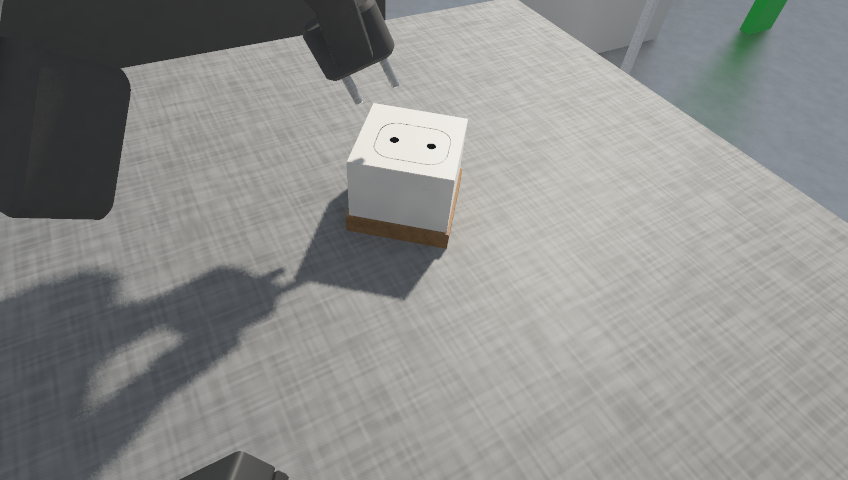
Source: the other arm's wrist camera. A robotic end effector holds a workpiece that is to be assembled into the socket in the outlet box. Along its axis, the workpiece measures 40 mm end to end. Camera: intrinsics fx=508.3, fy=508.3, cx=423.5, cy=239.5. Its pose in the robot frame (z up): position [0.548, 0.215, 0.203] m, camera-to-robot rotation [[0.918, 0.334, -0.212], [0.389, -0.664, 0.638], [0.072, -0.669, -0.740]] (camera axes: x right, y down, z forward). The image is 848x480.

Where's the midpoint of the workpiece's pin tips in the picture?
(377, 94)
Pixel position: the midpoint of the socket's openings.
(412, 143)
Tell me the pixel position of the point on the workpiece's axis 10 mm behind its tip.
(368, 75)
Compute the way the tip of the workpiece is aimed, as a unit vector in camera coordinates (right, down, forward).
[0.38, 0.67, 0.64]
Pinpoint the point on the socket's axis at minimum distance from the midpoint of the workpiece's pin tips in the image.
(415, 101)
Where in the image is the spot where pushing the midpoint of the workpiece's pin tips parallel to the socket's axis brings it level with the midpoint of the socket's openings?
(377, 135)
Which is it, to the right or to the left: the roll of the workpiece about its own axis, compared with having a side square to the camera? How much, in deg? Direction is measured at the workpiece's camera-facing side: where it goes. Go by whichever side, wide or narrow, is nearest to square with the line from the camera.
left, 9°
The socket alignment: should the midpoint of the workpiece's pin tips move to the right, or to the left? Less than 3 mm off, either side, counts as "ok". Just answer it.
right
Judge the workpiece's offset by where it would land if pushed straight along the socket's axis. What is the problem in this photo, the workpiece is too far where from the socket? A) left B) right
A
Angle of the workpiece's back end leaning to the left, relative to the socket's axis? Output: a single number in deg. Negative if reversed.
26
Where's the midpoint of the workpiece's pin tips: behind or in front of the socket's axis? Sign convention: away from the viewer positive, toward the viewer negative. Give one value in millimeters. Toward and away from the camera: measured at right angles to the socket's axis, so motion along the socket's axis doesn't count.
4.5
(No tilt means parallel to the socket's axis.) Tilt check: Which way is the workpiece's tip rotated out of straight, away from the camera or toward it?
The tip is rotated 5° toward the camera.
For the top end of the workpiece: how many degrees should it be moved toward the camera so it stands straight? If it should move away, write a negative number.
+5°
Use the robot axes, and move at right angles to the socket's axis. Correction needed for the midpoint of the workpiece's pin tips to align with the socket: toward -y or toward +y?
+y
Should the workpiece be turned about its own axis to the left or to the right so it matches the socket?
left
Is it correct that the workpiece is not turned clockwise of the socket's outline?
Yes
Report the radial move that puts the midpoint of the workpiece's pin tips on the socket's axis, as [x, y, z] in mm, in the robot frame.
[18.2, 3.1, 0.0]
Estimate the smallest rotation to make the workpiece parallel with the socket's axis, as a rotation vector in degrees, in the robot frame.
[-7, 26, 0]
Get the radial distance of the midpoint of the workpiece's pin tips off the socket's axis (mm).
18.4 mm
